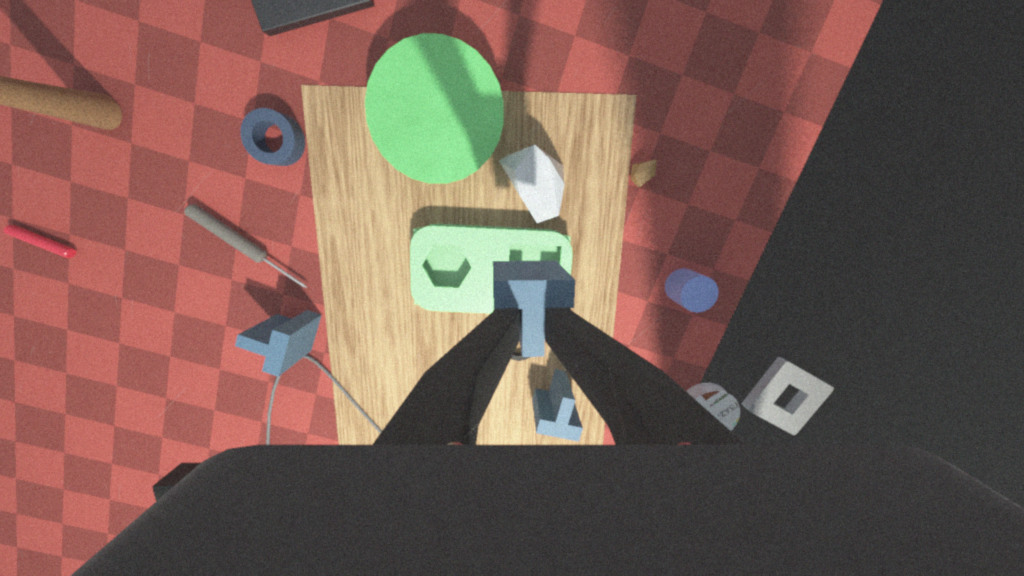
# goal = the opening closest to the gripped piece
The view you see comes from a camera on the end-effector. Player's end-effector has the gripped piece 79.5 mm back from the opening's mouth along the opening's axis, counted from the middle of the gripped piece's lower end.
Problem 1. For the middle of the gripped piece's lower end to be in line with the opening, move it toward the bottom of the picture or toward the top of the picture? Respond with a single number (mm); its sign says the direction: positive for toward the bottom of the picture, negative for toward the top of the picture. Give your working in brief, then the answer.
Leading end at (524, 291), opening at (534, 270)
Gap along the axis ≈ 79.5 mm
Pushed straight in, it lands at (519, 264)
Its miss has a component of 5.8 px toward the top of the picture
Scale that way ≈ 1.3 px/mm
Offset = 5.8 / 1.3 = 4.5 mm
So: 4.5
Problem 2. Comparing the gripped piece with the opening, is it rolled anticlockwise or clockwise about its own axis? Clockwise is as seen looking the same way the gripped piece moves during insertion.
Anticlockwise
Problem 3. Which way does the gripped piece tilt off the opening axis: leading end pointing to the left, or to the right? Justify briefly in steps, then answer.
Leading end at (524, 291)
30 mm back along its center line: (529, 307)
If it were straight, that would be at (527, 307)
The difference has a component of 2.5 px to the right
At about 2.13 px/mm, that's 2.5 / 2.13 = 1.2 mm
Its tail end leans asin(1.2 / 30) = 2° that way, so its leading end points to the left
So: Left
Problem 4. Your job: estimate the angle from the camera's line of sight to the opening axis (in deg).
12
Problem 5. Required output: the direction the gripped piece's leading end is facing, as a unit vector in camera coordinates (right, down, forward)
[-0.05, -0.25, 0.97]
